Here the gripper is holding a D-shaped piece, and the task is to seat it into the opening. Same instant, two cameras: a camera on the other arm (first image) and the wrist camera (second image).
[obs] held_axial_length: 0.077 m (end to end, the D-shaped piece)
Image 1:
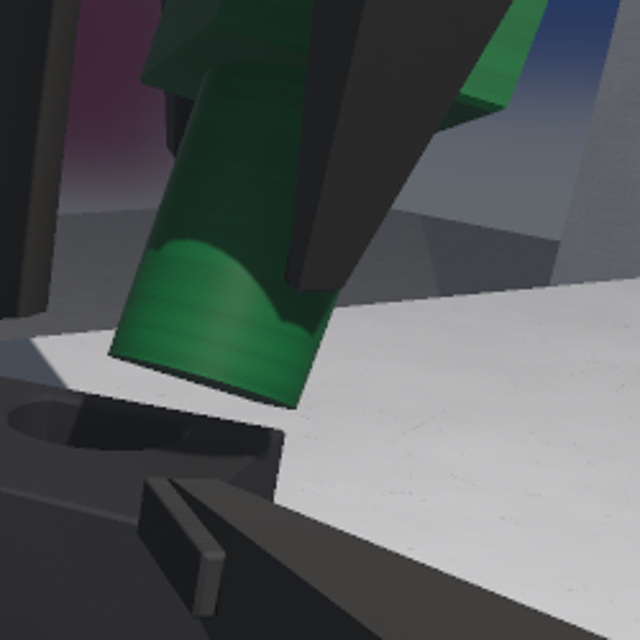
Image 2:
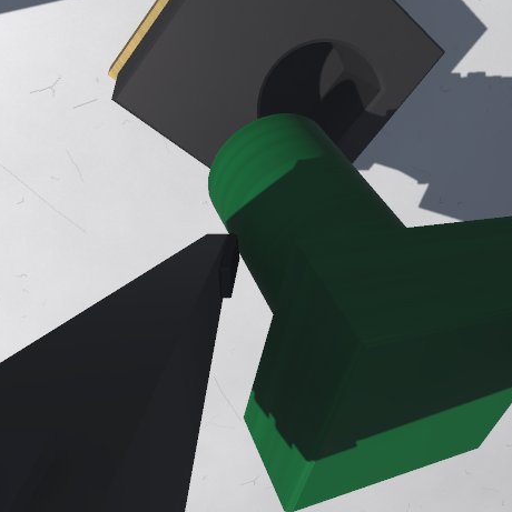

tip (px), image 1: [199, 381]
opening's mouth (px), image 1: [94, 420]
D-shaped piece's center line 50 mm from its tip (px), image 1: [296, 114]
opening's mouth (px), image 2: [323, 109]
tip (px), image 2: [271, 173]
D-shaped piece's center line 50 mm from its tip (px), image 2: [363, 306]
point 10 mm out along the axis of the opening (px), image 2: [333, 117]
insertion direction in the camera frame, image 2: [-0.22, -0.44, 0.87]
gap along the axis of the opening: 12.9 mm
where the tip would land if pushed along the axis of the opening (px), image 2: [263, 159]
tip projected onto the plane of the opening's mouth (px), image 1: [190, 447]

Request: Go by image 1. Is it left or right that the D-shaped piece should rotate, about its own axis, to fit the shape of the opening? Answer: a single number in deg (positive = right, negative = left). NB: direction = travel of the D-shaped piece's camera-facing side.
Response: -32.1

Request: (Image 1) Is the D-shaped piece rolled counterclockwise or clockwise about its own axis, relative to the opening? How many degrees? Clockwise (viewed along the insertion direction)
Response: counterclockwise, 32.1°

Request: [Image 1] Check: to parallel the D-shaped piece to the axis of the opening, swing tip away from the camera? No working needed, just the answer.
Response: yes

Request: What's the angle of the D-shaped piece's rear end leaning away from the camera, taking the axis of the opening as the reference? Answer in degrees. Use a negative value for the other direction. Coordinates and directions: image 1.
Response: 18.3

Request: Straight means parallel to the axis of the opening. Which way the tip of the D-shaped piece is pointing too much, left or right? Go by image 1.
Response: It points too much to the left.

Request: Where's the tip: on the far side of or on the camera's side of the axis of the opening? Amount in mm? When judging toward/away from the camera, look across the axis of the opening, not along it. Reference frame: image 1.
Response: camera's side, 11.4 mm

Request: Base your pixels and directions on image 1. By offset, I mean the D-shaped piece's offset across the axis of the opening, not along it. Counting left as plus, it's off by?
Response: -18.4 mm

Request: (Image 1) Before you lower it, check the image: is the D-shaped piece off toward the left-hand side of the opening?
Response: No

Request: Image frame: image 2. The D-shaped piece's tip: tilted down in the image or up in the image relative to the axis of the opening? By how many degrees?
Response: up, 17.4°

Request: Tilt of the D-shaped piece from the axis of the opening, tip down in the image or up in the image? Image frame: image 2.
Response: up

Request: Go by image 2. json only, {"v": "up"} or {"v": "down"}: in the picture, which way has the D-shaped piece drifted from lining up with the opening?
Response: {"v": "down"}

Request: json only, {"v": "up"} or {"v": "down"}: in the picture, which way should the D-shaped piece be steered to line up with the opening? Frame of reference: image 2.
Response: {"v": "up"}
